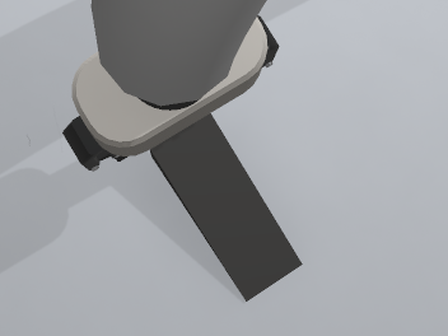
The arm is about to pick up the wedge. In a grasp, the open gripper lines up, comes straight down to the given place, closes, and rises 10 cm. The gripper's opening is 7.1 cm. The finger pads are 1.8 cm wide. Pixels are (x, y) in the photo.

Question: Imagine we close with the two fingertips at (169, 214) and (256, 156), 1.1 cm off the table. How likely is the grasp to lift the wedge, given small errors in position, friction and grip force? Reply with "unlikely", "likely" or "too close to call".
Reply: likely
